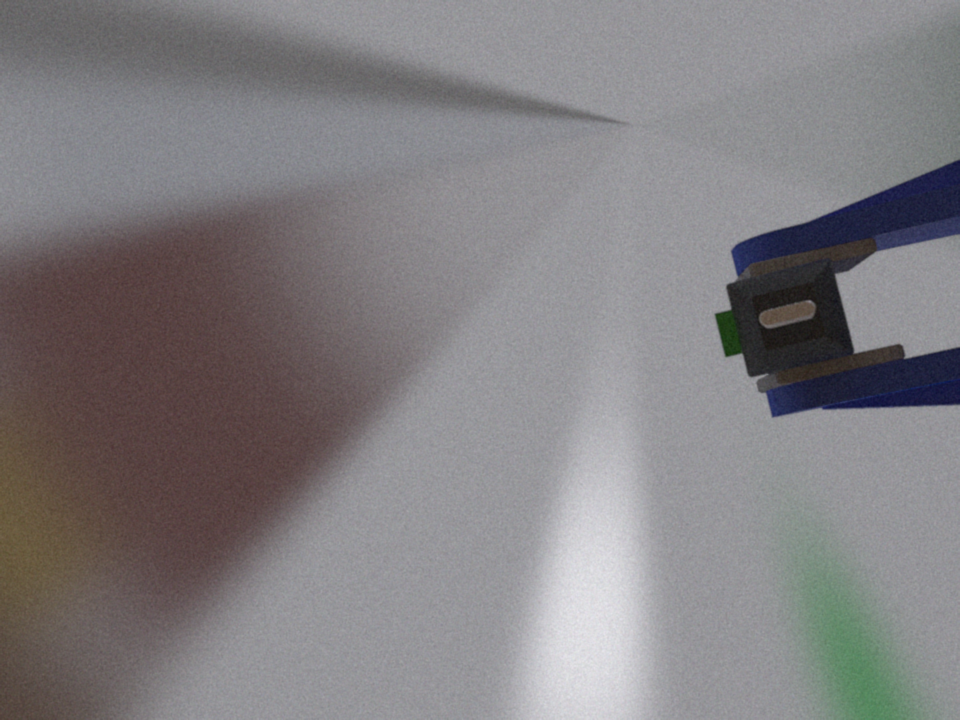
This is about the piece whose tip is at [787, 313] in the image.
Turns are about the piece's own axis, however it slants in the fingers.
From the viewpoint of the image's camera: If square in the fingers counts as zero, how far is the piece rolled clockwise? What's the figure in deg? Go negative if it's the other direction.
0
